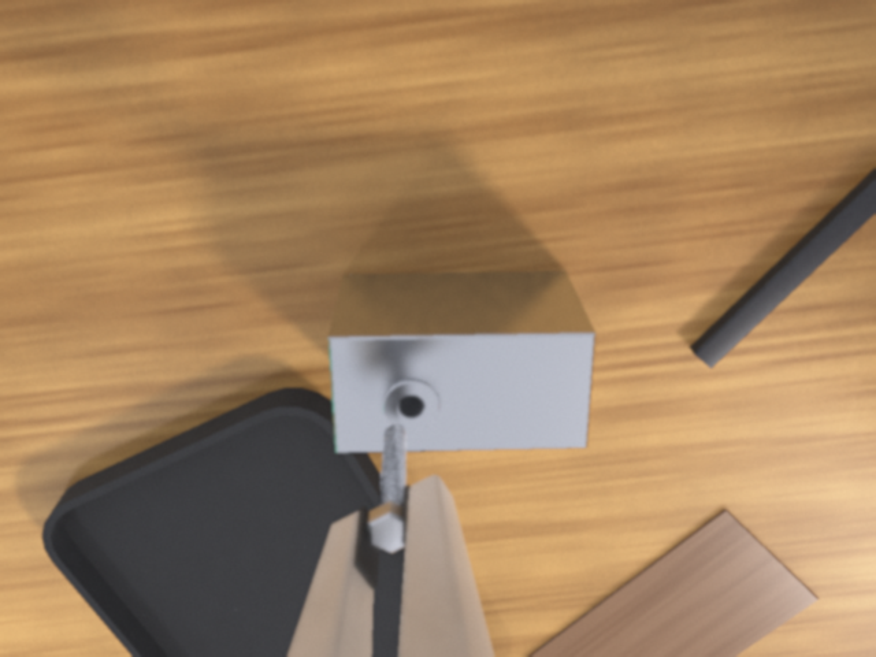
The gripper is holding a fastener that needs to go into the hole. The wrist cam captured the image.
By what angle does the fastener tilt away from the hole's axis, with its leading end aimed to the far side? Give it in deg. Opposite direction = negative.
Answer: 0
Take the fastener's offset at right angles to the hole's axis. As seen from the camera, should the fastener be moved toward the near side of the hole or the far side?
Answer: near
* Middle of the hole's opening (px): (411, 407)
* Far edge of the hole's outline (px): (410, 418)
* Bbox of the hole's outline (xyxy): [398, 395, 424, 418]
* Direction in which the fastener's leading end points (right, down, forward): [-0.02, -0.41, 0.91]
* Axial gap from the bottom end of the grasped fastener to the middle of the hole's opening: 6 mm
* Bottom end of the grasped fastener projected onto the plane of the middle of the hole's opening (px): (396, 419)
